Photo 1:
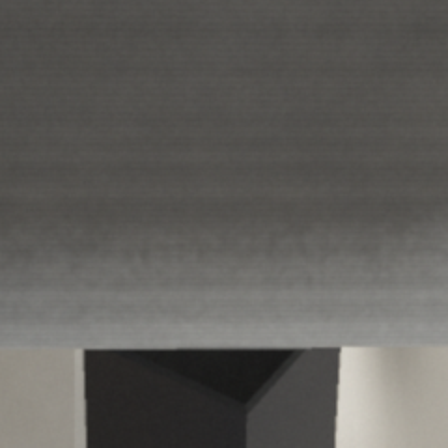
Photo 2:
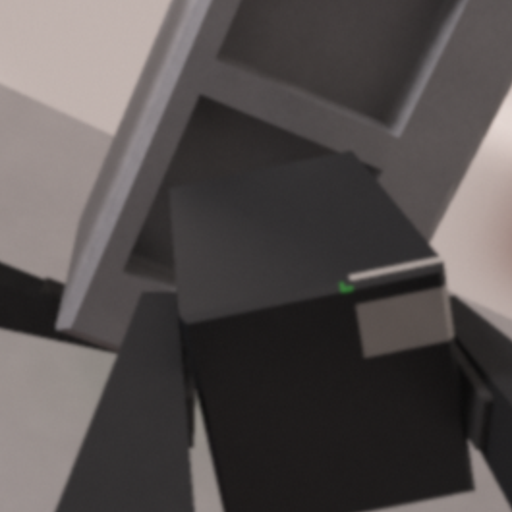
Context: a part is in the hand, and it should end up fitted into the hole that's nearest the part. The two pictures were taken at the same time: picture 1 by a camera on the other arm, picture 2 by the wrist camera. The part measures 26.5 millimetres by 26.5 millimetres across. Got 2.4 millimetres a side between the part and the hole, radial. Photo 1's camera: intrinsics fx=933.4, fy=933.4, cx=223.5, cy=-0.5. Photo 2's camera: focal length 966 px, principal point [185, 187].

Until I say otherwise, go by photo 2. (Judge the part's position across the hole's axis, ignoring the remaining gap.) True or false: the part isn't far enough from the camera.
False
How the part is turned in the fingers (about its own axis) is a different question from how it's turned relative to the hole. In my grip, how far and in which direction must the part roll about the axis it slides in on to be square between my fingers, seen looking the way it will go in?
13° clockwise
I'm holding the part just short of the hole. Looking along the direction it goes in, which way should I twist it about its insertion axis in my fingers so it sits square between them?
Clockwise
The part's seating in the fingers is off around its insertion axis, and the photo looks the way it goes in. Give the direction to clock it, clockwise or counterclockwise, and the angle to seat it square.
clockwise, 13°
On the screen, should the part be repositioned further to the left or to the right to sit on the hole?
It should be repositioned further to the left.
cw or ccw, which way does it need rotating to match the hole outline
cw
